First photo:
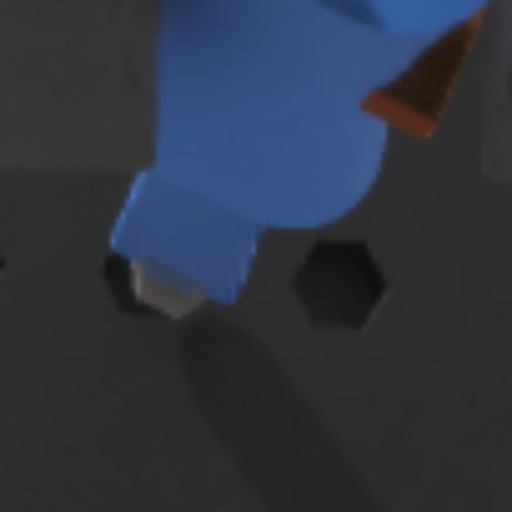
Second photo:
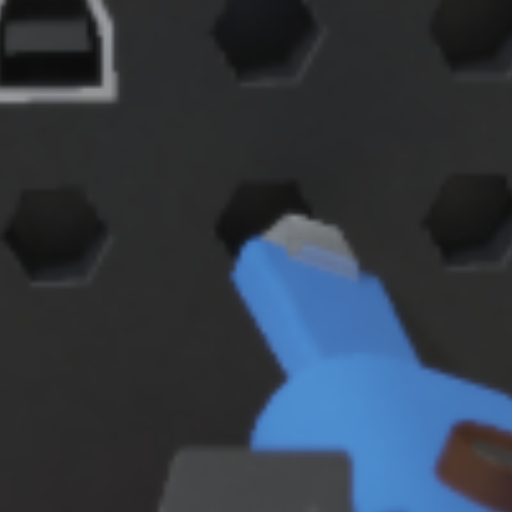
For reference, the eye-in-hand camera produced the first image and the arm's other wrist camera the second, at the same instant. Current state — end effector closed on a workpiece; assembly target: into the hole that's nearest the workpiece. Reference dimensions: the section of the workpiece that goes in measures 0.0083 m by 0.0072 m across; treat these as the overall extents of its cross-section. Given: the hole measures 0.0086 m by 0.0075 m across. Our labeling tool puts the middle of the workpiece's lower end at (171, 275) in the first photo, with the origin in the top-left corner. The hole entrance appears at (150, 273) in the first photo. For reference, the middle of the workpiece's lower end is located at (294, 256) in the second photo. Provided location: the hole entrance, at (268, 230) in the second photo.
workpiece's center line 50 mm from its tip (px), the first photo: (249, 86)
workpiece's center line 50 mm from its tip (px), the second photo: (420, 497)
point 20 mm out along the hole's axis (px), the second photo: (297, 313)
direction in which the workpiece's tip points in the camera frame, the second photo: [-0.16, -0.43, 0.89]
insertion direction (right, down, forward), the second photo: [-0.12, -0.45, 0.88]
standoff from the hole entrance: 3.9 mm
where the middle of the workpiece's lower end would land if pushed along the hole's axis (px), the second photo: (288, 241)
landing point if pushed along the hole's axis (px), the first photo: (168, 285)
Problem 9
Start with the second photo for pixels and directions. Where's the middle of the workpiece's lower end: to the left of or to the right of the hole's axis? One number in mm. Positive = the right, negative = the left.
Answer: +1.2
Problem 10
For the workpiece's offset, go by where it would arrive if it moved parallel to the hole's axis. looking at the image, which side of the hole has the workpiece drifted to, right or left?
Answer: right
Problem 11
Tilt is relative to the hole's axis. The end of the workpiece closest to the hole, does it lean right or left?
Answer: It leans left.
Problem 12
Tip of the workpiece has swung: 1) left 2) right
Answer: 1
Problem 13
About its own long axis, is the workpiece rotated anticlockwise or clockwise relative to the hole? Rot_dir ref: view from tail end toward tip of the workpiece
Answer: clockwise
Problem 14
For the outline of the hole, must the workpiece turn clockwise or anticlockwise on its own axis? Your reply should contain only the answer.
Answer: anticlockwise
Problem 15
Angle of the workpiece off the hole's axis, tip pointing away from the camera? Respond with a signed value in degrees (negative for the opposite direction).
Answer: +0.6
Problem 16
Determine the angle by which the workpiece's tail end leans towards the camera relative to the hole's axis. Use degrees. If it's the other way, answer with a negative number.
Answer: +0.6
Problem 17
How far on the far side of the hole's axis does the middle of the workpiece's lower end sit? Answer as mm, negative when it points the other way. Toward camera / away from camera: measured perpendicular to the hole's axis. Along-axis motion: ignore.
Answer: +1.5
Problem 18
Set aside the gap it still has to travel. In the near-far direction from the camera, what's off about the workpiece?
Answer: It's too far from the camera.
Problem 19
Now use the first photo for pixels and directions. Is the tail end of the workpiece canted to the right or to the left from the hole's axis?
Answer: right
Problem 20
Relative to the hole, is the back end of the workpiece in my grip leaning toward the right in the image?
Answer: Yes
